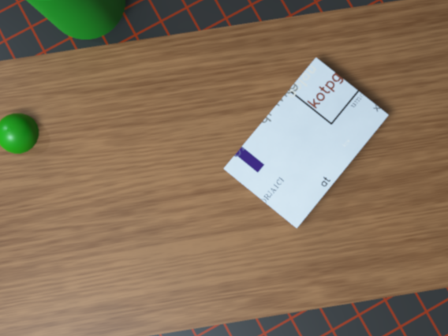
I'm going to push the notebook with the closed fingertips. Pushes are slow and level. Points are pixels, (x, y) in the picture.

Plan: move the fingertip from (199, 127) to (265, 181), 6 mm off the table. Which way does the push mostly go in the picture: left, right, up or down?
right

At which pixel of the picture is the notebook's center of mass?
(306, 142)

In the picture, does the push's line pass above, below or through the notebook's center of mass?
Below it

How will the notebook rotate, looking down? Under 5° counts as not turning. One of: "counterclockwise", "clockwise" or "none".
counterclockwise
